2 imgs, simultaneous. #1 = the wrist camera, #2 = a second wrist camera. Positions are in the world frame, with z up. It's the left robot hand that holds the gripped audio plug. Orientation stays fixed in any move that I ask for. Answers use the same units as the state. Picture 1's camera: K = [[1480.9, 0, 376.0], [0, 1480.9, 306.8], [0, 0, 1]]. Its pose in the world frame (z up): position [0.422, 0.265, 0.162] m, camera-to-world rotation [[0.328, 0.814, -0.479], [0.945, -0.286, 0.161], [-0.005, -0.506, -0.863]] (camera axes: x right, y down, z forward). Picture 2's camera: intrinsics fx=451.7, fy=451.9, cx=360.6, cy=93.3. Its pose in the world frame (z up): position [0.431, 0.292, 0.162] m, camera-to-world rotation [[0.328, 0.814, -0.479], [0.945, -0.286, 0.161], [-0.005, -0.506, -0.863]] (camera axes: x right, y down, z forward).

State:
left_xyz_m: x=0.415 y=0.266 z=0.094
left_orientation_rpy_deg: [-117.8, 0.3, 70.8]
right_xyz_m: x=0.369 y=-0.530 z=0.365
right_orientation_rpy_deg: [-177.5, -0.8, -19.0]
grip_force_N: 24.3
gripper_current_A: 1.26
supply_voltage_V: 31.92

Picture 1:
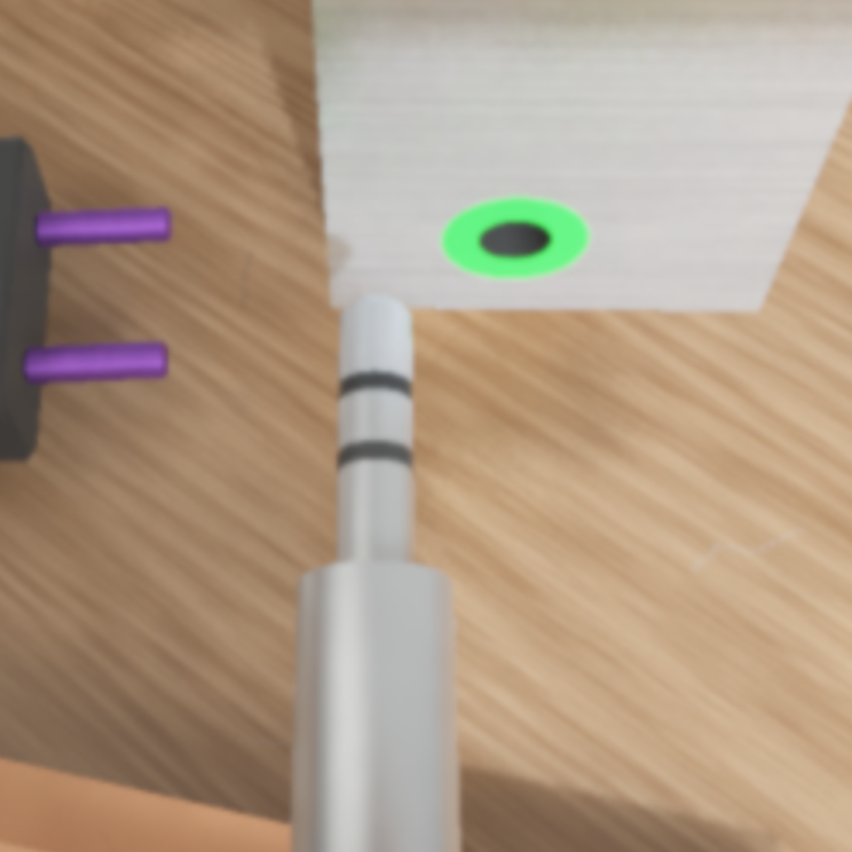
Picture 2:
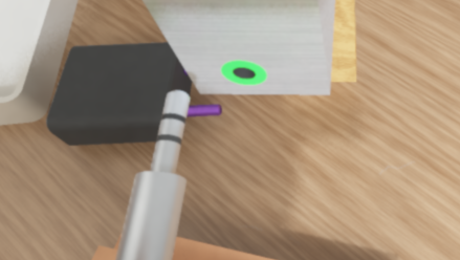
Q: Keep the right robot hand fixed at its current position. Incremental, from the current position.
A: x=0.000 y=0.000 z=0.000

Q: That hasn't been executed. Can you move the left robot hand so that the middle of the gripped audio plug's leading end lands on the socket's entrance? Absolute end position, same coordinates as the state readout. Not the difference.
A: x=0.410 y=0.276 z=0.087
